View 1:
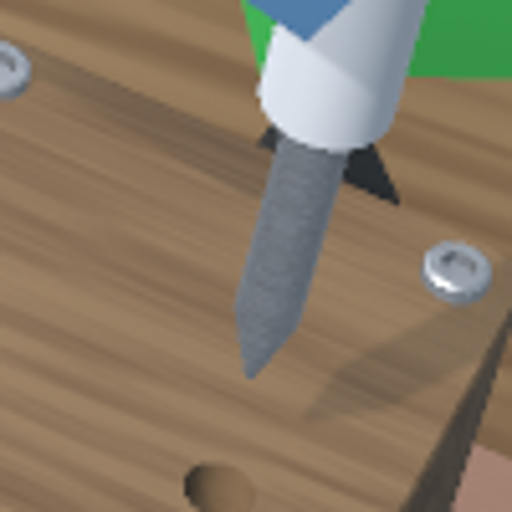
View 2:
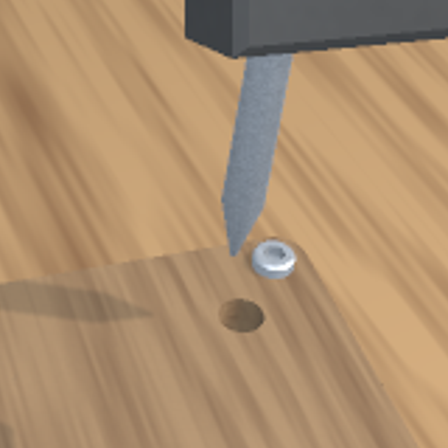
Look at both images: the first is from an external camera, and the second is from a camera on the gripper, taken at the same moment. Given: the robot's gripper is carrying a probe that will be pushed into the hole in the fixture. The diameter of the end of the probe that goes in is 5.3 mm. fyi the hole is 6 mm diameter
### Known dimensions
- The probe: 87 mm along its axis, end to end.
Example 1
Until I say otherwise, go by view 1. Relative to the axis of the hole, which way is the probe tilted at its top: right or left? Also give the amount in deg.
0°
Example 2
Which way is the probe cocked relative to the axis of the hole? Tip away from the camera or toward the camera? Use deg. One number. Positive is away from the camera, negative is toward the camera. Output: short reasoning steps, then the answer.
If it were straight, the probe would be seen about 43° from end-on
It's seen about 42° from end-on
Its top leans 43 - 42 = 1° toward the camera, so its tip points away from the camera
Answer: 1
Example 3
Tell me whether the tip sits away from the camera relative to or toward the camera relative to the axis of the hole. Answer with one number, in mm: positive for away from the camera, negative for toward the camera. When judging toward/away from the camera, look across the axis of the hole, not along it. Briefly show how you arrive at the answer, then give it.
View 1: tip at (249, 376), hole at (220, 490)
View 2: tip at (233, 254), hole at (241, 315)
Let g be the gap along the axis, d the offset away from view 1's camera, and s the offset to the right in view 1
s ≈ -0.3 mm
In view 1 it looks 9.4 mm out along the axis: 0.67 g + 0.74 d = 9.4
In view 2 it looks 6.8 mm out along the axis: 0.75 g - 0.4 d + 0.53 s = 6.8
Solving: g = 10.8 mm, d = 2.9 mm
Answer: 2.9
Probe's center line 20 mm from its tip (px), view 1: (295, 210)
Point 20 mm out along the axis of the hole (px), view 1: (267, 324)
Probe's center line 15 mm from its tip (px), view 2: (252, 152)
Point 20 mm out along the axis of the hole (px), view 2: (261, 185)
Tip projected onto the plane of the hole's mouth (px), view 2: (222, 323)
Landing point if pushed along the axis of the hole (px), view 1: (224, 464)
